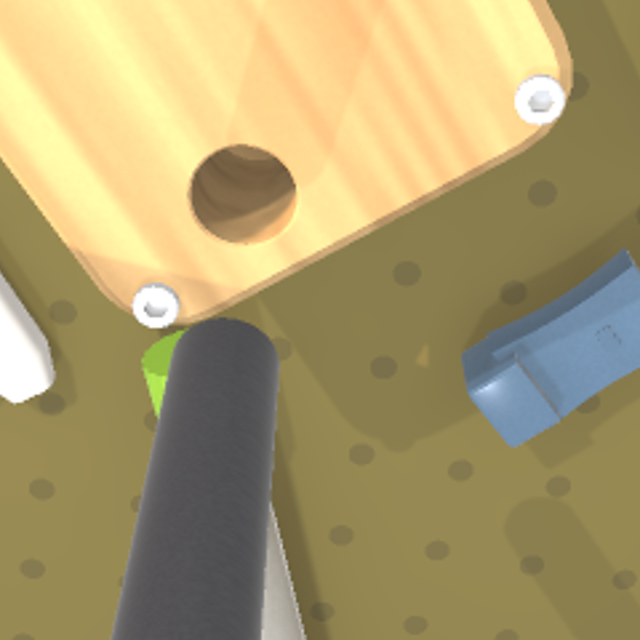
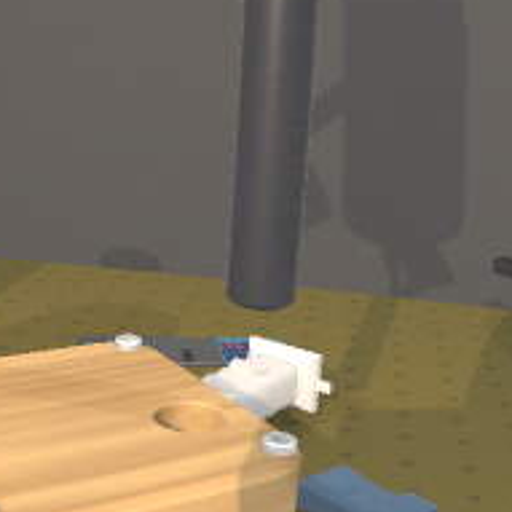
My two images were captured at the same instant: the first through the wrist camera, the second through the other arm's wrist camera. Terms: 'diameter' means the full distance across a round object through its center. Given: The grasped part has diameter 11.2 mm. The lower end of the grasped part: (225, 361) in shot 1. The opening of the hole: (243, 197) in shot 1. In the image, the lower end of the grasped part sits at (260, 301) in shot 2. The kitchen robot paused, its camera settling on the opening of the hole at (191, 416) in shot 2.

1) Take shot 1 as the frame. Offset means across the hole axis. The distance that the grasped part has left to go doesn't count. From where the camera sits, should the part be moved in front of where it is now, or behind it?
in front
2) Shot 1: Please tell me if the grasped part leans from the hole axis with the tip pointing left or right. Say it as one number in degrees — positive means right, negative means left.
0.0
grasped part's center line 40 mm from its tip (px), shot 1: (189, 618)
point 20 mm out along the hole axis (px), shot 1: (232, 274)
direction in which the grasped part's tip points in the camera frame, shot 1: [-0.03, -0.47, 0.88]
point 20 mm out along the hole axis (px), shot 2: (197, 300)
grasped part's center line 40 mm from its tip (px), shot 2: (278, 44)
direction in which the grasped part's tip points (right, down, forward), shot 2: [-0.05, 0.94, 0.33]
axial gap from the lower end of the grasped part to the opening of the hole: 21 mm
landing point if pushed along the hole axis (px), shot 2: (250, 421)
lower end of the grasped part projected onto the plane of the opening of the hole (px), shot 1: (238, 274)
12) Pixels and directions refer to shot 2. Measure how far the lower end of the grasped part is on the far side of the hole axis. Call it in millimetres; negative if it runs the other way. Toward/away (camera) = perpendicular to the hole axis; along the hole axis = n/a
0
